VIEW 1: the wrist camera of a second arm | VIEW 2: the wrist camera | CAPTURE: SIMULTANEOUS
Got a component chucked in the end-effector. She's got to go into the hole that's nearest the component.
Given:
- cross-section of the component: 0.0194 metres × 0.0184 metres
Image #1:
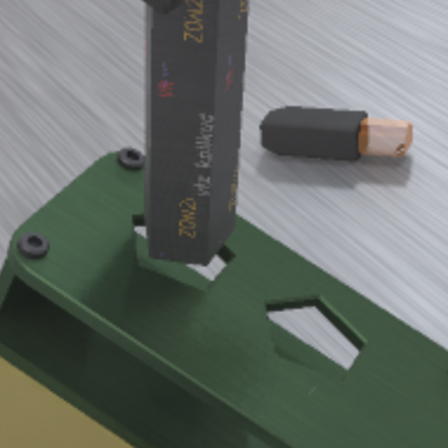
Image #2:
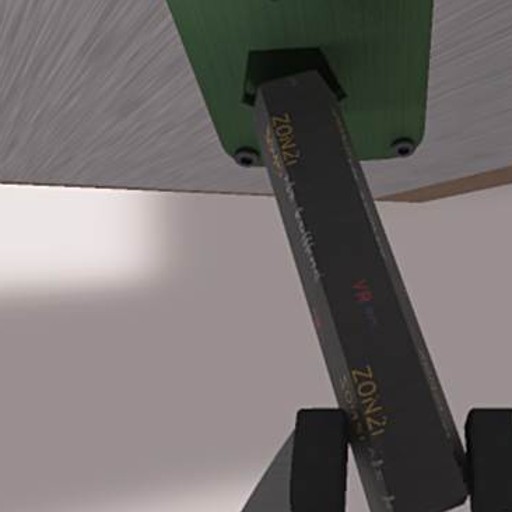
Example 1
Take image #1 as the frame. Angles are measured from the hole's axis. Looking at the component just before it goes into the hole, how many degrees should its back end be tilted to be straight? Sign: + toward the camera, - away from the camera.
-12.1°
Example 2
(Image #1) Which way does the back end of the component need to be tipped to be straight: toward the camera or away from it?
The back end needs to be tipped away from the camera.
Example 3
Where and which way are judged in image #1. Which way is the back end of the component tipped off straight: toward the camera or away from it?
The back end is tipped toward the camera.
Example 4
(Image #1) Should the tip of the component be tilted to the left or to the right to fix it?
The tip should be tilted to the left.
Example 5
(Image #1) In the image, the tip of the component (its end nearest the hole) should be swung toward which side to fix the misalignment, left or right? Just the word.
left
